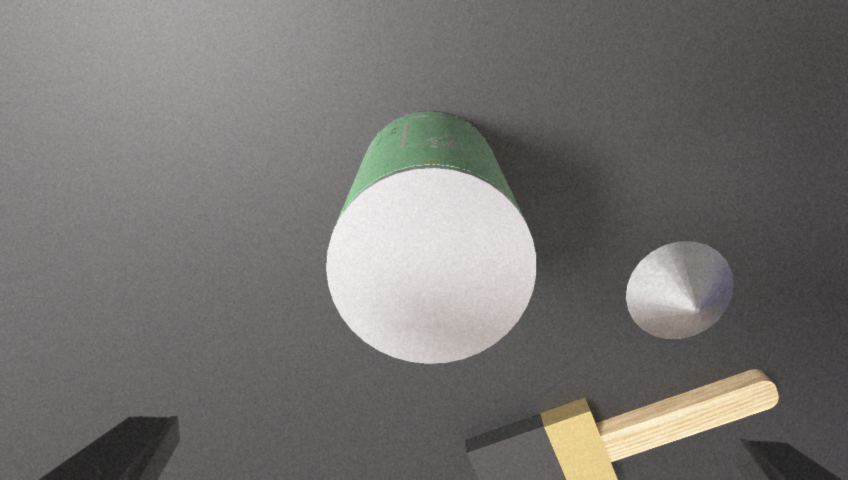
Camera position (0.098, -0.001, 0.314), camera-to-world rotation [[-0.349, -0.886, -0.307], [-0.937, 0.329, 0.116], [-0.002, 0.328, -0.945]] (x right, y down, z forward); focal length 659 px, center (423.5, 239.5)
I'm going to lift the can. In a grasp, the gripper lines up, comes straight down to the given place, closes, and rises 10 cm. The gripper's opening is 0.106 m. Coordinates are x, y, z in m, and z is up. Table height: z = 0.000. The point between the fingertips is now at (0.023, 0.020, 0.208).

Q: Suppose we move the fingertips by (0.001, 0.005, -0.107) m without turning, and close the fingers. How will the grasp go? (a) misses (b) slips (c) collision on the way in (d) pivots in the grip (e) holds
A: e

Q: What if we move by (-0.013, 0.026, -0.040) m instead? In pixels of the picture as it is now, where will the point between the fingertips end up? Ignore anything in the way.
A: (372, 413)

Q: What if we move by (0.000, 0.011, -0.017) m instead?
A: (407, 403)

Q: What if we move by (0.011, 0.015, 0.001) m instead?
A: (364, 418)

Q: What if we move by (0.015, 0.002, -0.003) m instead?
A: (419, 367)

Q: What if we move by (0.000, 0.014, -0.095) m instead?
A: (403, 275)

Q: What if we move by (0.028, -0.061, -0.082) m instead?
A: (615, 121)
